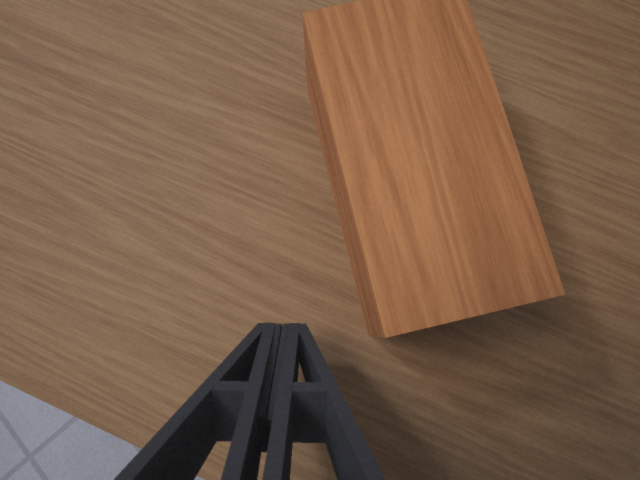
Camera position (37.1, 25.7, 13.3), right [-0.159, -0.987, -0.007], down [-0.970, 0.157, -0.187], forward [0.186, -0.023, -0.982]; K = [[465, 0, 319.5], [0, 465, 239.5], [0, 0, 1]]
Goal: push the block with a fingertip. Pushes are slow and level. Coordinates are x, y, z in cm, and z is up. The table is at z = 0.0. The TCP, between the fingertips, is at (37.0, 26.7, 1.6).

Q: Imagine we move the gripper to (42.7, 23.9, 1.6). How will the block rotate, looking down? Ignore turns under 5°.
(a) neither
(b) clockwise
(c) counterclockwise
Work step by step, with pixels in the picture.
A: The push goes from (282, 337) to (355, 110).
In the picture, it goes mostly up.
The center of mass is at (410, 172).
The push's line passes left of the center of mass.
Pushing up, left of the center of mass, turns it clockwise.
Answer: b
